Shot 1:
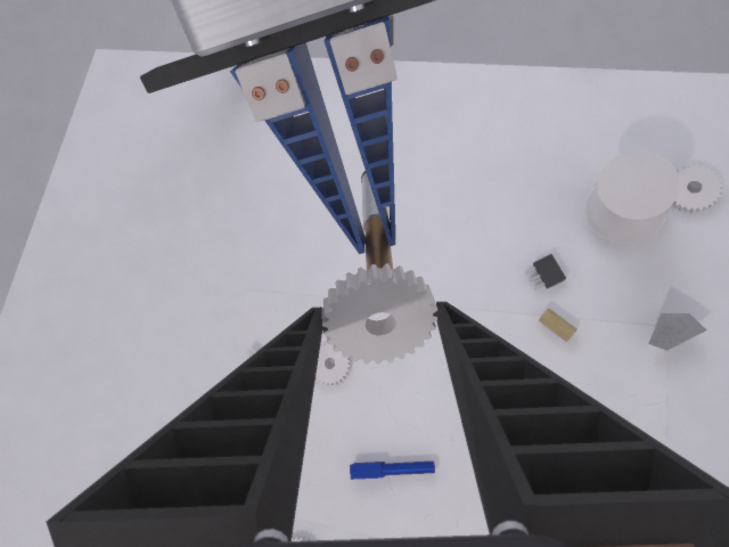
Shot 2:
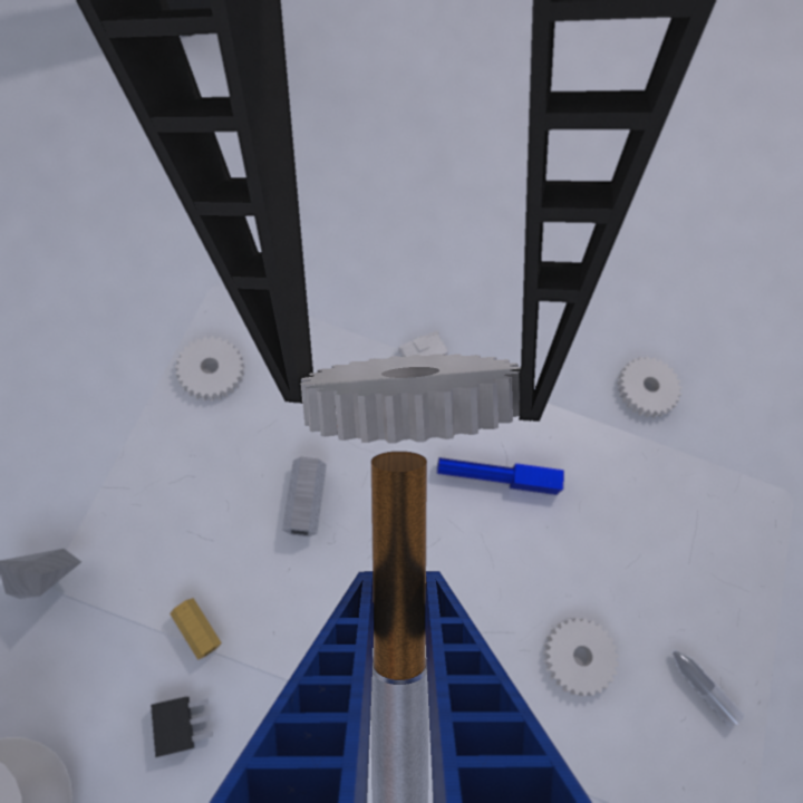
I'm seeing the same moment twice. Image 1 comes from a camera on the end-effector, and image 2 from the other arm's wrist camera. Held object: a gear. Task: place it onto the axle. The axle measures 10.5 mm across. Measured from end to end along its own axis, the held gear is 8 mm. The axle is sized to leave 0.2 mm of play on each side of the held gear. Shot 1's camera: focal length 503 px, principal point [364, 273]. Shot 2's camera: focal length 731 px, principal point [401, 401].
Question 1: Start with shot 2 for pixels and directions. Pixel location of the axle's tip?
[398, 460]
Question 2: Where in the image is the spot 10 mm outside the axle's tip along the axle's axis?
[398, 409]
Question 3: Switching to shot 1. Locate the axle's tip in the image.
[380, 284]
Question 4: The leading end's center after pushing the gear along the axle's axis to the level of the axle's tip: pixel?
[377, 296]
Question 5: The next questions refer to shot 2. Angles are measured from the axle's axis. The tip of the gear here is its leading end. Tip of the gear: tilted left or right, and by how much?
Right by 4°
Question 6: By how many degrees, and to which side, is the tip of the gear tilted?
4° to the right
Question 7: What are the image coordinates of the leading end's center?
[413, 413]
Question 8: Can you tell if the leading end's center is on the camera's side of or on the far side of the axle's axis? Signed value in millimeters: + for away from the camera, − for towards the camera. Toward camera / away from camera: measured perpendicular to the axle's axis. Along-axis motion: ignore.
4.9
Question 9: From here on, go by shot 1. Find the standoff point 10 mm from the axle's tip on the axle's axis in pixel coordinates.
[382, 301]
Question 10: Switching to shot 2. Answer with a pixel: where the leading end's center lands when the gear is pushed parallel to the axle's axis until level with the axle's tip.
[412, 451]
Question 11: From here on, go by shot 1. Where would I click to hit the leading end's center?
[378, 309]
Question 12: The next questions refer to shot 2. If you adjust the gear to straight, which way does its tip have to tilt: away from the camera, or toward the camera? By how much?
Away from the camera, 4 degrees
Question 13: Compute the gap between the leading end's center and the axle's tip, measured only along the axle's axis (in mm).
7.8 mm
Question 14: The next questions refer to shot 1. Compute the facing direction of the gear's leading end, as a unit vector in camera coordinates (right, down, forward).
[-0.10, -0.60, 0.79]
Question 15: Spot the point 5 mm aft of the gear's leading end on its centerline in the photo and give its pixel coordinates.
[379, 318]
